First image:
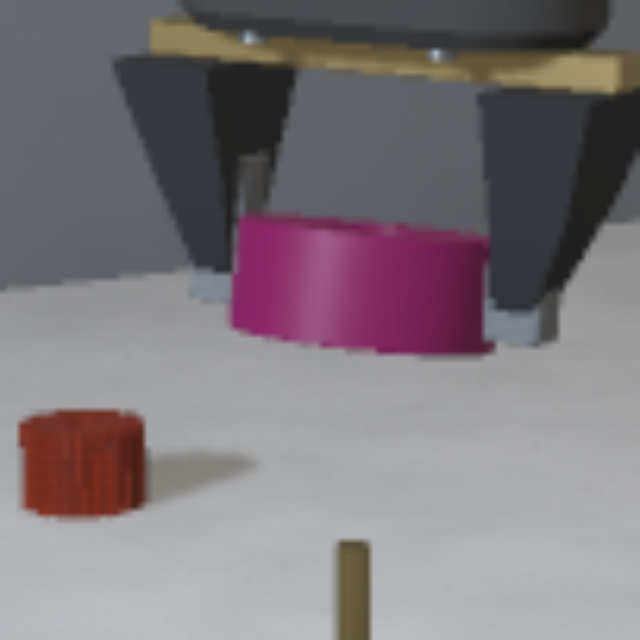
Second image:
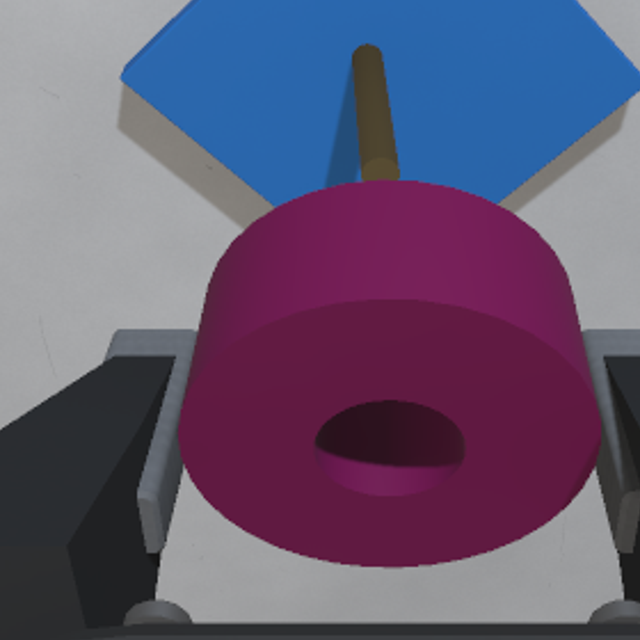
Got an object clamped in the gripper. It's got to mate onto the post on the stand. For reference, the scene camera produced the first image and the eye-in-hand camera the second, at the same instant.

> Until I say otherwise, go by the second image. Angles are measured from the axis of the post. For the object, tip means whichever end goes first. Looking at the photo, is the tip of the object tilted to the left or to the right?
To the right.
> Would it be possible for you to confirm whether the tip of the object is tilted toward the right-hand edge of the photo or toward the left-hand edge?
It is tilted toward the right-hand edge.
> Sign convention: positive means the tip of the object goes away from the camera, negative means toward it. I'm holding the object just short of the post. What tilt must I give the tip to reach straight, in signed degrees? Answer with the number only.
6.9
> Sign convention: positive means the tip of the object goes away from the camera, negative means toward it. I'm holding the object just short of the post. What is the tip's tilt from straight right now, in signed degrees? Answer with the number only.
-6.9
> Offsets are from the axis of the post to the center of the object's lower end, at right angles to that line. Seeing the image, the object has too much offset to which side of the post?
The left
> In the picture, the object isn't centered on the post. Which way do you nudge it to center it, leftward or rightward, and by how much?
Rightward, 1.0 mm
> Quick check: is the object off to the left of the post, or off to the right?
It's off to the left.
